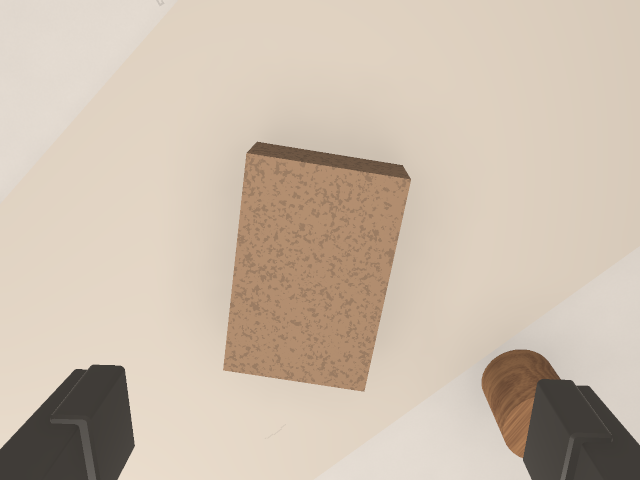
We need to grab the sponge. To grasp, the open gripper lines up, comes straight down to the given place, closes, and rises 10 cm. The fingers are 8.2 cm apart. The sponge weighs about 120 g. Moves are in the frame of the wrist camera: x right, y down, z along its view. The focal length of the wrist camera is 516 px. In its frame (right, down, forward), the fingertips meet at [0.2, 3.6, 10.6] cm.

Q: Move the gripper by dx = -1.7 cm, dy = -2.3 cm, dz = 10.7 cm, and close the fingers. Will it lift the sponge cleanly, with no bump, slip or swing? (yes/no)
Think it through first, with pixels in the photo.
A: Open fingertips: [184, 267] and [382, 272]
Their height above the table: 1.5 cm
Way in: a finger hits the sponge at [393, 260].
Answer: no
